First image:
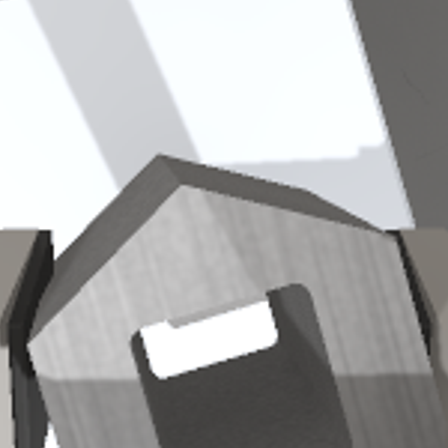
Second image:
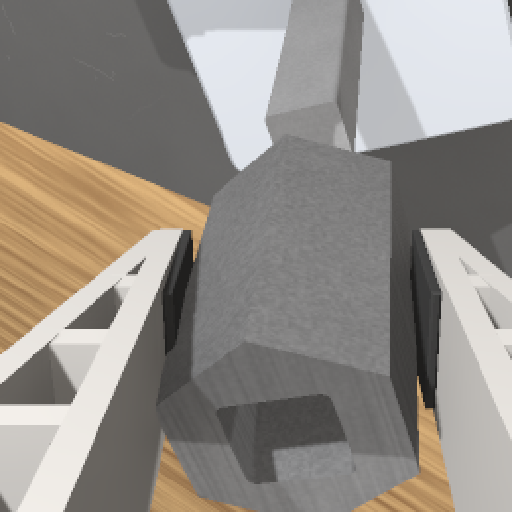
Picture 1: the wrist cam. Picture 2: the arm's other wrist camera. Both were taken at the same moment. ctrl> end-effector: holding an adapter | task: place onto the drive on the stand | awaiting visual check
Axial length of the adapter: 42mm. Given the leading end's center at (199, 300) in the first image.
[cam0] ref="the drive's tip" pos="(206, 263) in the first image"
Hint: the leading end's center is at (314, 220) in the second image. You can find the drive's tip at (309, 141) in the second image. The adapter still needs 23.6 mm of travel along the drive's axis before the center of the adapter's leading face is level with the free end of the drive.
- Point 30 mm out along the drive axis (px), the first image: (230, 304)
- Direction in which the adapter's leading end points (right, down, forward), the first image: [-0.07, -0.08, 0.99]
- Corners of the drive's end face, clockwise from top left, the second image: (263, 117), (335, 100), (355, 164), (285, 178)
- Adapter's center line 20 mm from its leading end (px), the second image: (303, 309)
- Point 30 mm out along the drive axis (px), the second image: (294, 248)
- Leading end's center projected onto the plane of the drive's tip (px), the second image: (324, 138)
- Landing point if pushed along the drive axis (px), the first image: (185, 268)
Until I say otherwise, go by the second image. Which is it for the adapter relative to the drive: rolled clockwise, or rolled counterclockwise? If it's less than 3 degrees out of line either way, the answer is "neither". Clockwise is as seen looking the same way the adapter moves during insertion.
neither
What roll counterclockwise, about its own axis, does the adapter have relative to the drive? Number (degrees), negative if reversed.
-0.8
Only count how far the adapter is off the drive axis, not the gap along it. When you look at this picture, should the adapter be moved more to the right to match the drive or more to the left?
left
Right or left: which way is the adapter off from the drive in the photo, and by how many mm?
Right, 2.4 mm
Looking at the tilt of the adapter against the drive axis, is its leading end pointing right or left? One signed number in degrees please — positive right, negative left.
0.0
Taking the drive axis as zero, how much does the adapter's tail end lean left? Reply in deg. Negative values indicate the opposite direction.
0.0
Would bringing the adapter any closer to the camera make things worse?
Yes
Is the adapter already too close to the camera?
Yes
